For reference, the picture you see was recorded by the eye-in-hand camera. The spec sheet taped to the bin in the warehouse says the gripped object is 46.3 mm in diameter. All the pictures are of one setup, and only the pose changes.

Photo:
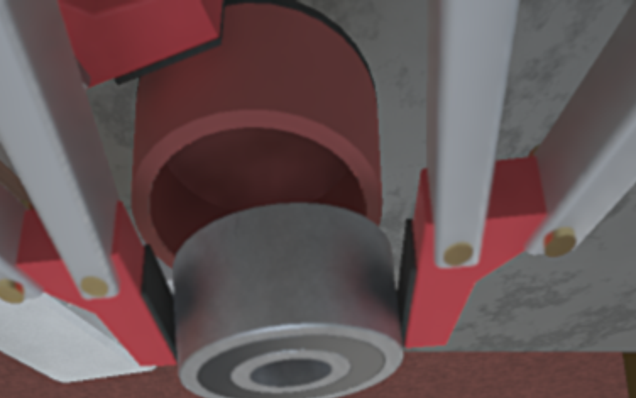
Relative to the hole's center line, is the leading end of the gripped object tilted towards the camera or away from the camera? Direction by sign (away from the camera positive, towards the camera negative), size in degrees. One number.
-6

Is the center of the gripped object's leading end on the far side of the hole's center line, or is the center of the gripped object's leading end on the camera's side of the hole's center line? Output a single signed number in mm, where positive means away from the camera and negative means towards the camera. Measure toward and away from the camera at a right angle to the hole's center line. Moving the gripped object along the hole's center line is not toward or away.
-0.7

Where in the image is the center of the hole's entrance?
[258, 223]

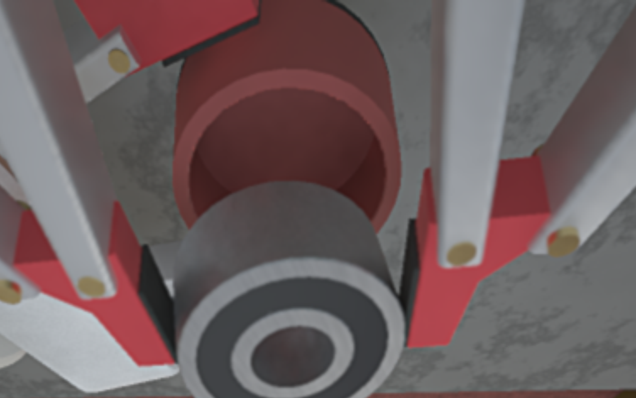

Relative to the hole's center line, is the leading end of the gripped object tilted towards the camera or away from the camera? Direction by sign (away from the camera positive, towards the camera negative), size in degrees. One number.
8

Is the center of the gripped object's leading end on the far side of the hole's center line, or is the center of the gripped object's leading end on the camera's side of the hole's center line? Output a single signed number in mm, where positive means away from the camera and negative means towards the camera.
0.1

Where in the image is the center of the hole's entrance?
[287, 193]

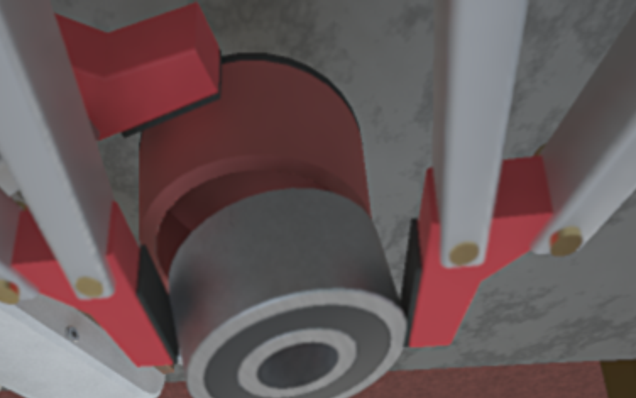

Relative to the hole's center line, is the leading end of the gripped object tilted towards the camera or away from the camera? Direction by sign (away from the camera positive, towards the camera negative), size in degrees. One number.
1

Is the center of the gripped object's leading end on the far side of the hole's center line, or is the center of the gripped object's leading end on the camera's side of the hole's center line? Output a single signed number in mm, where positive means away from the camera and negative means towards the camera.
-6.4

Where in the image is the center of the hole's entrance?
[257, 256]

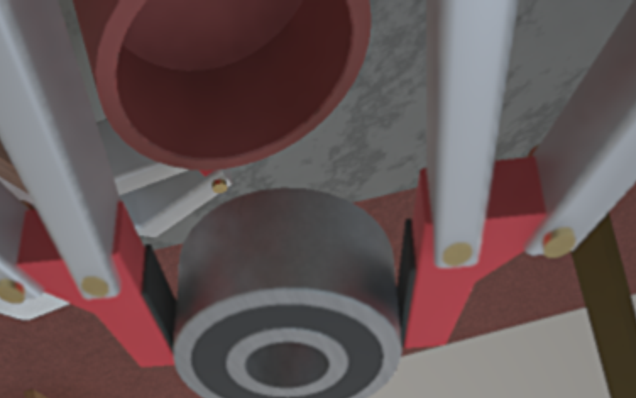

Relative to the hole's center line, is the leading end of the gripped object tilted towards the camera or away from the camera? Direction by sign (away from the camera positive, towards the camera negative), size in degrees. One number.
20

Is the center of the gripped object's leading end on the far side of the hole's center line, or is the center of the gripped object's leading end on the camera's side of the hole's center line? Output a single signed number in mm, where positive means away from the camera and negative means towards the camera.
12.2

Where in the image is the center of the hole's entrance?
[236, 77]

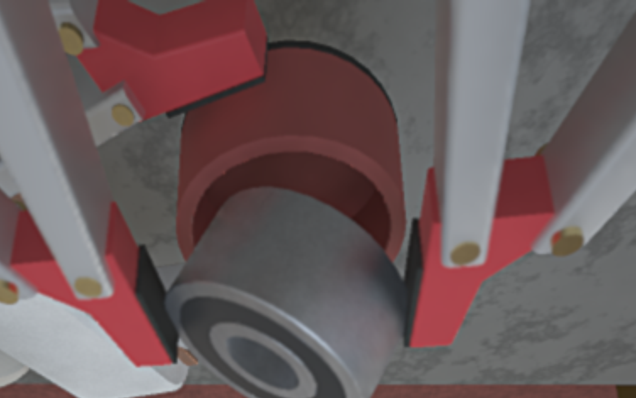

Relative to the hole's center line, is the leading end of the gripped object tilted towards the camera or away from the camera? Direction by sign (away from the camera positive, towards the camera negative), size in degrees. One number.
-3

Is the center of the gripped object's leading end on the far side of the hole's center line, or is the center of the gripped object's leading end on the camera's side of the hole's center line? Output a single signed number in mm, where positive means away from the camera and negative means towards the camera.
-7.4

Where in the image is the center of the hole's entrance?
[290, 241]

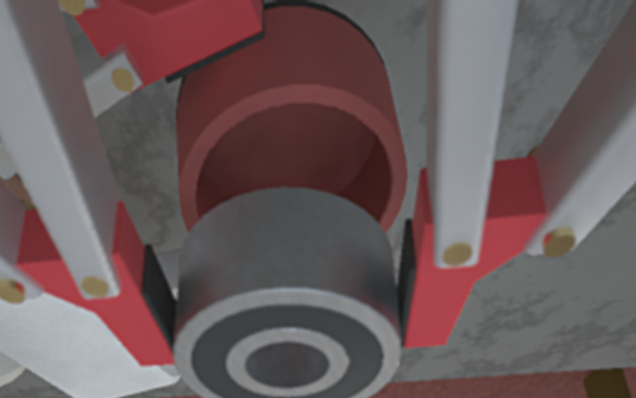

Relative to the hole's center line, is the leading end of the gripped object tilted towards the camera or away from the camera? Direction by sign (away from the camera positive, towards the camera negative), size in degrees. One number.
0

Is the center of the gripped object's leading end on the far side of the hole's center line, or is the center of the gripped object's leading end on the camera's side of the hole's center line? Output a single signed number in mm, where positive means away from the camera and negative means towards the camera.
-4.0

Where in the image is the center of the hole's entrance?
[293, 203]
